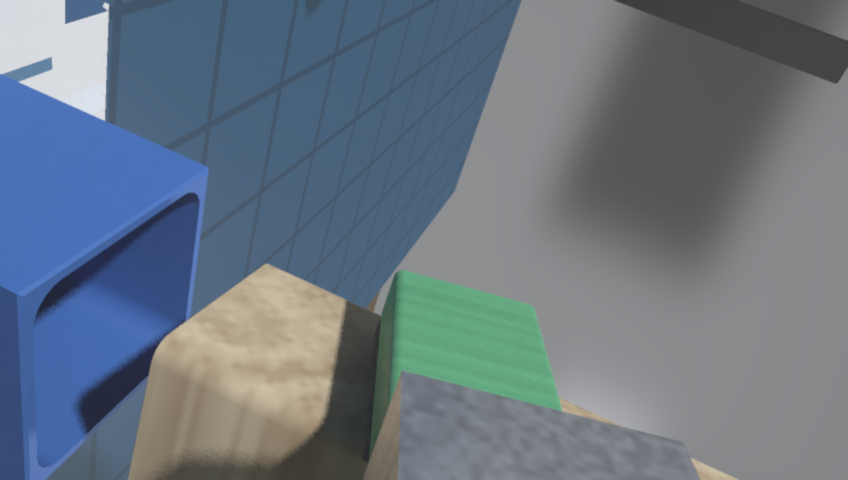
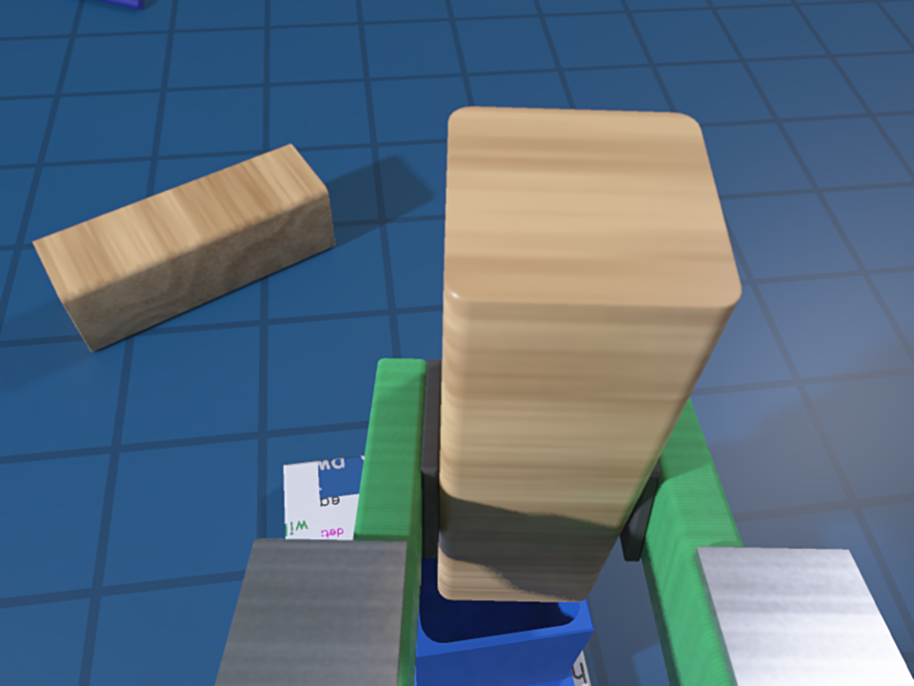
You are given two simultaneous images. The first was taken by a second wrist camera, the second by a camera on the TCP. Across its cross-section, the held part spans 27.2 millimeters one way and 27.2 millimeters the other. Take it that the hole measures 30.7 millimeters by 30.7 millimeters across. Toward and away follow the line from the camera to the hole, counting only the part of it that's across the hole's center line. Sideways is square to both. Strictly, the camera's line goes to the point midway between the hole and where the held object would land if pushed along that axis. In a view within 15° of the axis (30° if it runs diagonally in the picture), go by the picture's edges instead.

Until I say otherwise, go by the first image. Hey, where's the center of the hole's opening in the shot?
[123, 325]
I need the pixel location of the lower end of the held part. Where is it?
[200, 380]
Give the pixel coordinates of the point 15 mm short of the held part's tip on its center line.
[300, 429]
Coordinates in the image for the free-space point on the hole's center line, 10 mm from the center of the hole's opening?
[188, 357]
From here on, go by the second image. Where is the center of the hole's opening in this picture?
[490, 555]
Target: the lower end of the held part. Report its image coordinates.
[512, 527]
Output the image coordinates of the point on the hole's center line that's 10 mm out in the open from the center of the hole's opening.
[494, 535]
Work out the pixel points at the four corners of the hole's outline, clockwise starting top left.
[404, 494], [548, 475], [584, 622], [423, 646]
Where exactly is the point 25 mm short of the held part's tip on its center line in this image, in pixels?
[525, 466]
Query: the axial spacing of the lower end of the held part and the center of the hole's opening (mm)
12
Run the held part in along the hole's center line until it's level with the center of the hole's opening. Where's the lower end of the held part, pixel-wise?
[506, 551]
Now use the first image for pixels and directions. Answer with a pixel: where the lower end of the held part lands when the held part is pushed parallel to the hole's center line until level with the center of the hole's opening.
[123, 342]
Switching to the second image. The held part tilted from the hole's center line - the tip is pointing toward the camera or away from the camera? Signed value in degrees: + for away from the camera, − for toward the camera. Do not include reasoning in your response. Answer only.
0
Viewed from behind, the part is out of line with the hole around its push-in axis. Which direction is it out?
Clockwise
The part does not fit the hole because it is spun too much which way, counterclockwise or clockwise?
clockwise
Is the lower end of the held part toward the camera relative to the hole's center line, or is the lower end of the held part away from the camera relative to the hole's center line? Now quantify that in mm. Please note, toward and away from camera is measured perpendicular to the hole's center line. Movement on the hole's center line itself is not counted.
2 mm away
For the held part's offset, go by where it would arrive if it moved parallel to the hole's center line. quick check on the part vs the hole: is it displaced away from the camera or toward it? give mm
away from the camera, 2 mm
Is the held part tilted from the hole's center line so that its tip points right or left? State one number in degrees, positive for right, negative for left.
0
